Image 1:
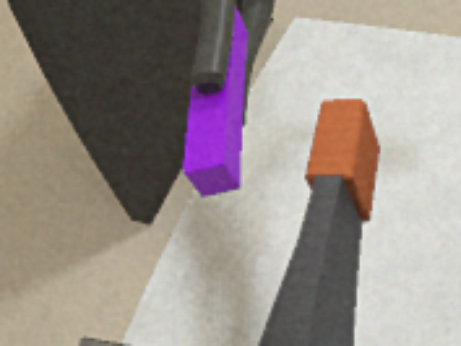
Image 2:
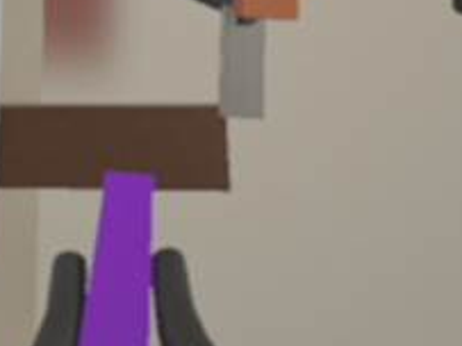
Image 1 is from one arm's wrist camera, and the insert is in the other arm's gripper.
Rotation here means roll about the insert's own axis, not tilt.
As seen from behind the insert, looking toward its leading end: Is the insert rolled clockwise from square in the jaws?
Yes
